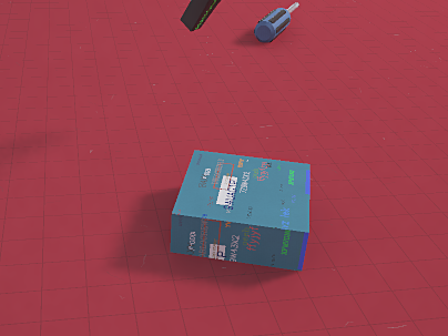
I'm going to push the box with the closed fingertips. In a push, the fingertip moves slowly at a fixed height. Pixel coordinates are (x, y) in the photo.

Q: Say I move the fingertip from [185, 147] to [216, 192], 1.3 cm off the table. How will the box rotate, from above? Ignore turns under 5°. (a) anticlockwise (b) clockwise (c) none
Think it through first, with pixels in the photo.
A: In the photo, it goes mostly down.
The center of mass is at [243, 205].
The push's line passes left of the center of mass.
Pushing down, left of the center of mass, turns it counterclockwise.
Answer: a
